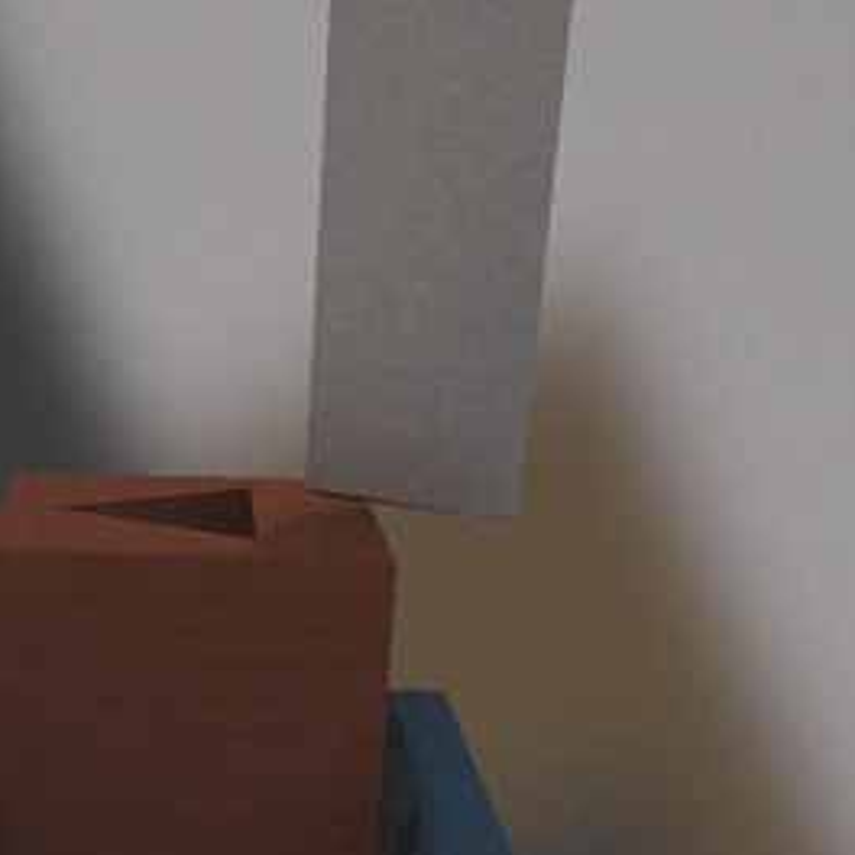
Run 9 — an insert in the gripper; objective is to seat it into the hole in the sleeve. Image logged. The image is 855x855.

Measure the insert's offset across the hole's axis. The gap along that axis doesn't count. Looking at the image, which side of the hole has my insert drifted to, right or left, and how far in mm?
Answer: Right, 21 mm
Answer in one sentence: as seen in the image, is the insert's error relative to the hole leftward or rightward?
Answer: Its error is rightward.
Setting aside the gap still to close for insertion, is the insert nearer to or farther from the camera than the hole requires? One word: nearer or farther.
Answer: farther
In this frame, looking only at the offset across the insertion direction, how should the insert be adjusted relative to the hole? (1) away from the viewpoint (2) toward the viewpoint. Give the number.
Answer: 2
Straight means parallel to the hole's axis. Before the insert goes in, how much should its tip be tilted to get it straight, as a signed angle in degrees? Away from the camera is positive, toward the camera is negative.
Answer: -2°
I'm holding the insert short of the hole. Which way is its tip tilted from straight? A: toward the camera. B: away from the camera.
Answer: B
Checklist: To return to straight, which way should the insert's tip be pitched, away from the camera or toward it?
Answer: The tip should be pitched 2° toward the camera.
